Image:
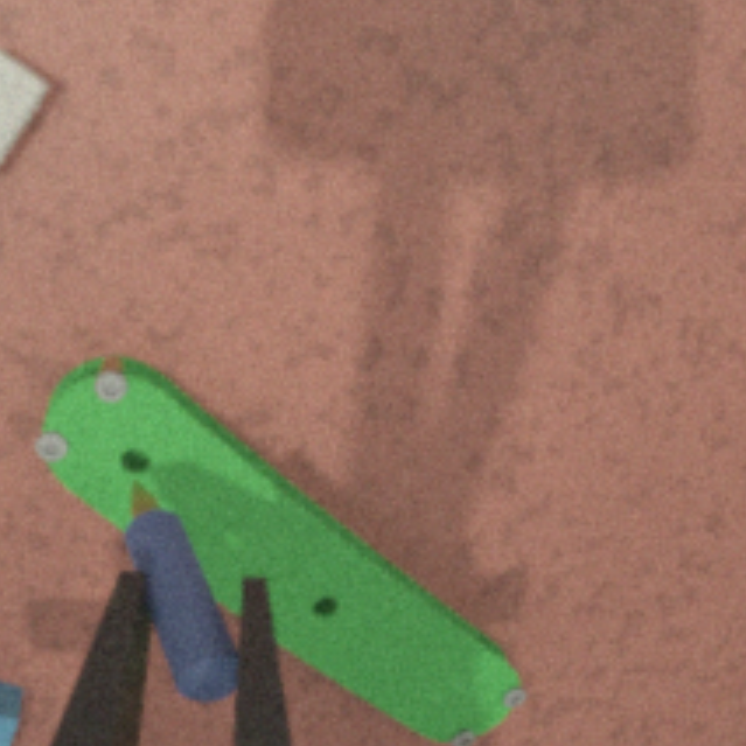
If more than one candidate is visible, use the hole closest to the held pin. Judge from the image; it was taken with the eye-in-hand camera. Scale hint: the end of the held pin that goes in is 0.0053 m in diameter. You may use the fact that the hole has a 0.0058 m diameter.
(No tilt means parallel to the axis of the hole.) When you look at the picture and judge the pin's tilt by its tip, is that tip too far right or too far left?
The tip is too far left.
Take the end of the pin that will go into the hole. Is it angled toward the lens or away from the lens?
Toward the lens
